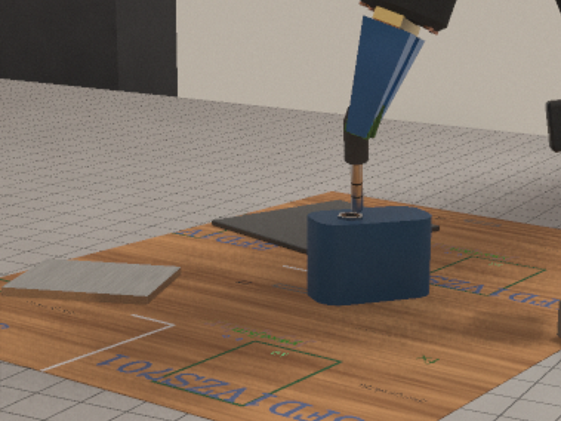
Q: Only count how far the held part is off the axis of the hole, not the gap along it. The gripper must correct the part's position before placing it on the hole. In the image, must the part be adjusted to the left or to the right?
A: To the left
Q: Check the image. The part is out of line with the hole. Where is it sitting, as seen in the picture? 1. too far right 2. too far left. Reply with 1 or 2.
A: 1
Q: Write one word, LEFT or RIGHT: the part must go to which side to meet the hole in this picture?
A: LEFT
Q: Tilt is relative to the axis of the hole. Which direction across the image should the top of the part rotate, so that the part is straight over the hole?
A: Right
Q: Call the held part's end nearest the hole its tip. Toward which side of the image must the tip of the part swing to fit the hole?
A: Left
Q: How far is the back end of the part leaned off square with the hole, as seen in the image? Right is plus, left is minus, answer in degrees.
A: -2°
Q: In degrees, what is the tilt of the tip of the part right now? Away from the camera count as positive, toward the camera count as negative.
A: +17°
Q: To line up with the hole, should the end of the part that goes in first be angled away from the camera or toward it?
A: toward
